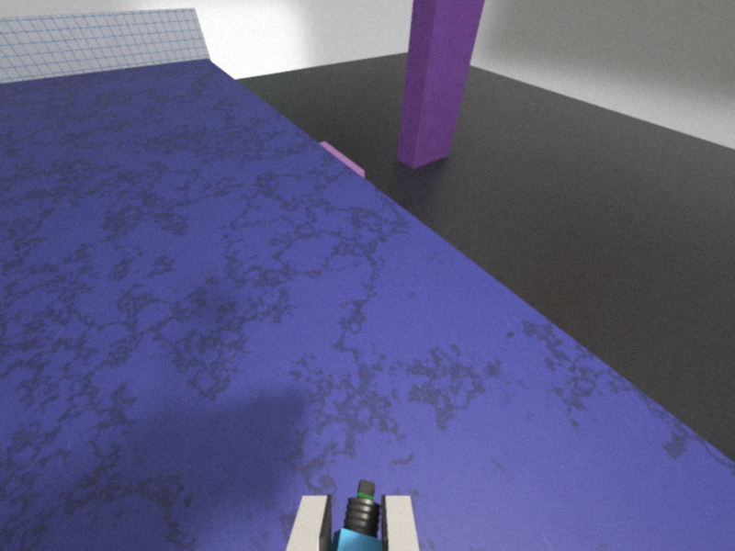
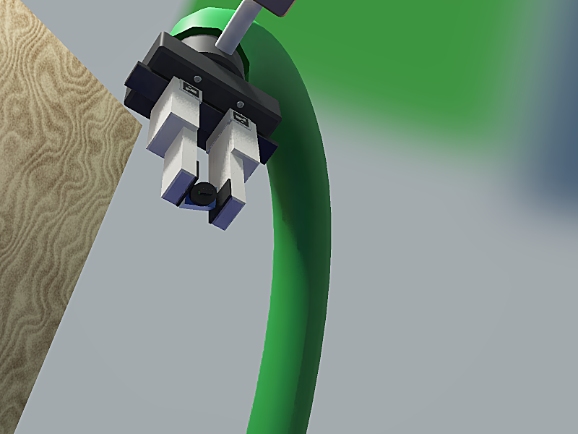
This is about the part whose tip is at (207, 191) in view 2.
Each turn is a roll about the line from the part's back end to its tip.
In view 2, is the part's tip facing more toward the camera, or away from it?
Toward

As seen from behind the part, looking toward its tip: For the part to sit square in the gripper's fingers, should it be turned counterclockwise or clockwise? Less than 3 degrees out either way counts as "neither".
Counterclockwise
